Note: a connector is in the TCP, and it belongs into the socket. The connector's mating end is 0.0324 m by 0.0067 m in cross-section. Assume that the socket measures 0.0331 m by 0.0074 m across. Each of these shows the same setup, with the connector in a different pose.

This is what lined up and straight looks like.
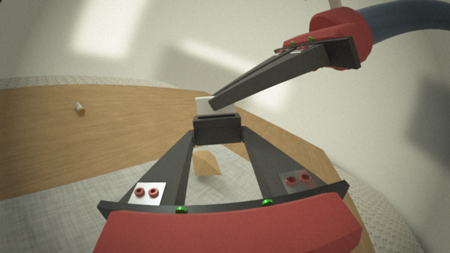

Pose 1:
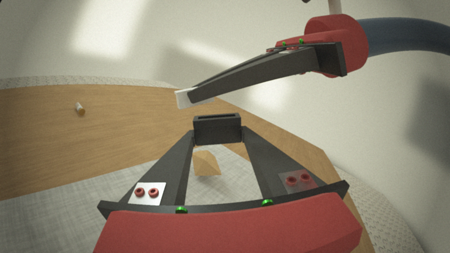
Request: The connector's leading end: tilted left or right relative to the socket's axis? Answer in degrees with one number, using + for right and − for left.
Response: 0
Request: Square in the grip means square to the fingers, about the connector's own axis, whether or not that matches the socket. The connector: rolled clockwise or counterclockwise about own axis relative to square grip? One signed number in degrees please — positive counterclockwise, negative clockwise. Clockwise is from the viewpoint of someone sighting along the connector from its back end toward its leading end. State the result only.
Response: 29
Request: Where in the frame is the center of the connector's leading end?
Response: (196, 104)
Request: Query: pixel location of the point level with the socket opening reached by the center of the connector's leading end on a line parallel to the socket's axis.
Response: (197, 117)

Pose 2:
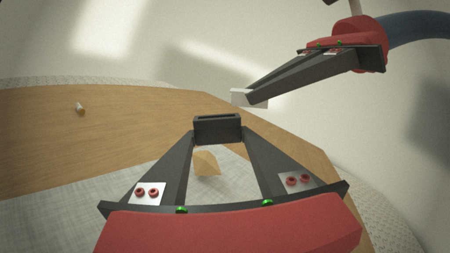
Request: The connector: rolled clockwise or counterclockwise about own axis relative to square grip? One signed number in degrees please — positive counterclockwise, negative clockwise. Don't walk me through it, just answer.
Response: -19
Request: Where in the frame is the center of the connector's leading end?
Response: (249, 105)
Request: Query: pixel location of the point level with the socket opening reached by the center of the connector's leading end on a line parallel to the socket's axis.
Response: (249, 113)

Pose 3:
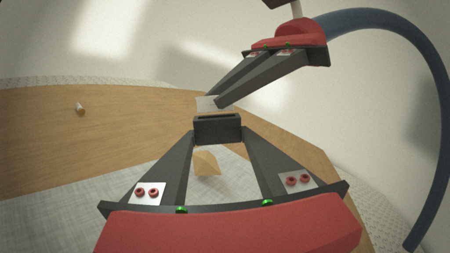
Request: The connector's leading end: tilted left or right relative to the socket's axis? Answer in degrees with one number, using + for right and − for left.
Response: 0
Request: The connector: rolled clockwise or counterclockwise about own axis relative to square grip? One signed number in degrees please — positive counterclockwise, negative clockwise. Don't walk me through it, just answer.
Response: -29
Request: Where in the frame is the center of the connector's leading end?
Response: (215, 111)
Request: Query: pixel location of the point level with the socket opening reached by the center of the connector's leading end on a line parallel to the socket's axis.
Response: (215, 114)

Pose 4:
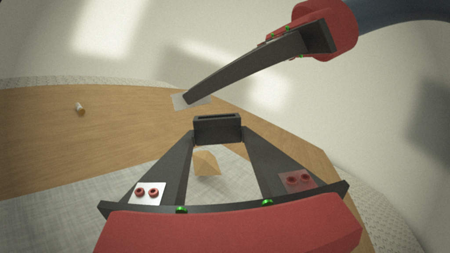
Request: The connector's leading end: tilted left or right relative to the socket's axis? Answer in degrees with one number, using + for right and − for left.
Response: 7
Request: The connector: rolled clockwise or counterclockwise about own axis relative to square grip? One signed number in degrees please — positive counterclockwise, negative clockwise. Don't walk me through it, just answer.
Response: 19
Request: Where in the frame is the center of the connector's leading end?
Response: (193, 106)
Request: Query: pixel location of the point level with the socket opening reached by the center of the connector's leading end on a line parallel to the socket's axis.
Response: (194, 118)

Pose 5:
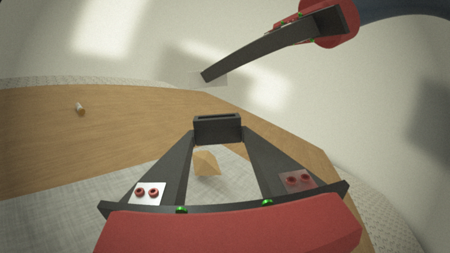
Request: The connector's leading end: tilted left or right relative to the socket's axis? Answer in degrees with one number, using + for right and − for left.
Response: 0
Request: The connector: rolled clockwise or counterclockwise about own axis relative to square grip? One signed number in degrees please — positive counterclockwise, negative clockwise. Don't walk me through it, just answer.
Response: 0
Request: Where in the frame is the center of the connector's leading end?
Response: (208, 86)
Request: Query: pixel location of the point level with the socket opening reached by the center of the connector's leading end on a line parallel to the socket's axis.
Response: (210, 116)

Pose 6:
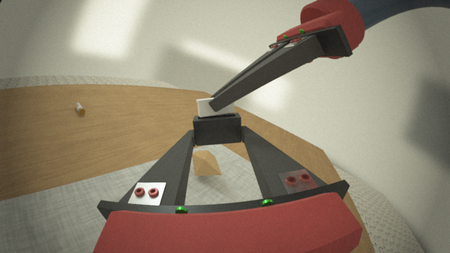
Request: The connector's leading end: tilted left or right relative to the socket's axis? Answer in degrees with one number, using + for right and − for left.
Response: -1
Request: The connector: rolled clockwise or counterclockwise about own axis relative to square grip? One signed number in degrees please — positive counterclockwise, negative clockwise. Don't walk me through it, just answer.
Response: 20
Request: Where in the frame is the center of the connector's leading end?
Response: (216, 114)
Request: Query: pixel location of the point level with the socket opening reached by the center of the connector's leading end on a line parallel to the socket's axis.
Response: (216, 115)

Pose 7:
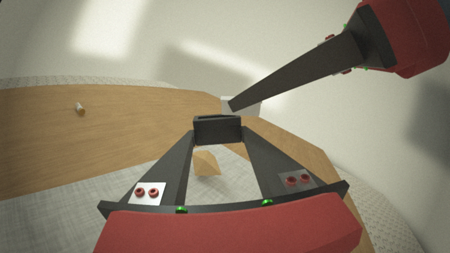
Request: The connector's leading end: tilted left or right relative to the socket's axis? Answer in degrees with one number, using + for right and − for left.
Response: -3
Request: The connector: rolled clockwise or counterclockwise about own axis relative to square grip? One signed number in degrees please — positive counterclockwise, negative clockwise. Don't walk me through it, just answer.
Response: 30
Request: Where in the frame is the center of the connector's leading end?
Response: (240, 113)
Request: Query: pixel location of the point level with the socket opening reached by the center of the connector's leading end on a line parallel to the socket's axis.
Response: (240, 115)
